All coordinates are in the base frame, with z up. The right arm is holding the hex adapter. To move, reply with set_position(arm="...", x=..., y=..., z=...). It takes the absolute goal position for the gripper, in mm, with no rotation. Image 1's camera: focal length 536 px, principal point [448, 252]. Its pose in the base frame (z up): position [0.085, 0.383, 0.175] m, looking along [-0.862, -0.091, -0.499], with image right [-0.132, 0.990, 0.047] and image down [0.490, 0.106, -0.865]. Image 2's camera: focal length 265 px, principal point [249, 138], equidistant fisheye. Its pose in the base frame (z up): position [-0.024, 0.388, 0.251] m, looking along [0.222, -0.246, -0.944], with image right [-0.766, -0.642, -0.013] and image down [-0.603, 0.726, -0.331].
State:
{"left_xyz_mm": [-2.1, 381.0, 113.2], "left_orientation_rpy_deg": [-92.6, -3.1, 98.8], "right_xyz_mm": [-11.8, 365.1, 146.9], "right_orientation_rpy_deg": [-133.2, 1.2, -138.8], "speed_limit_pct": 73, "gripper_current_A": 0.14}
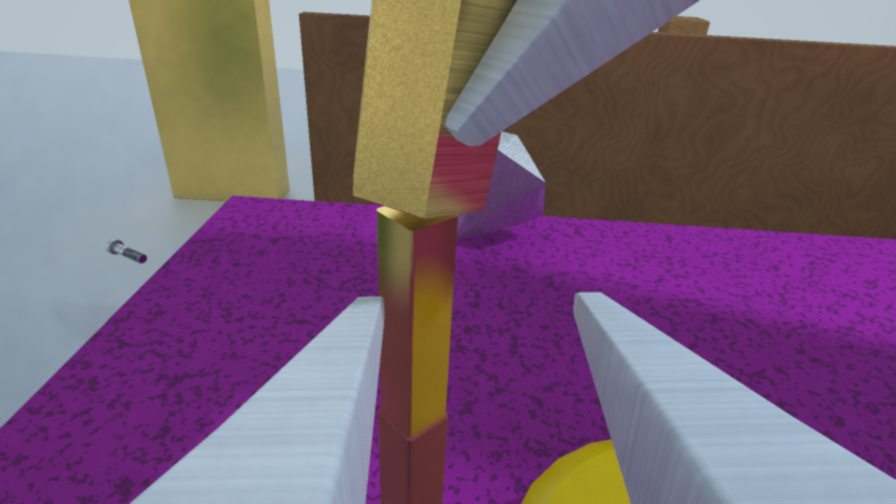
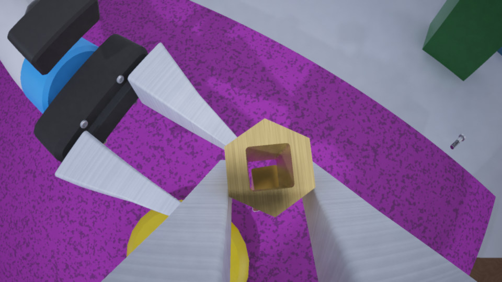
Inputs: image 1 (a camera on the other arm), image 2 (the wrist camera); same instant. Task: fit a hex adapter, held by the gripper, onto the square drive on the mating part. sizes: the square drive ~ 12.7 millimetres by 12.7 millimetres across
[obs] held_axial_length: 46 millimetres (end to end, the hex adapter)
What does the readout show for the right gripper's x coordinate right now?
-11.8 mm
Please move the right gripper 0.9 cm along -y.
set_position(arm="right", x=-11.8, y=356.1, z=146.9)
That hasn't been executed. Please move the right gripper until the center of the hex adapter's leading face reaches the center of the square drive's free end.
set_position(arm="right", x=-13.7, y=365.0, z=141.3)
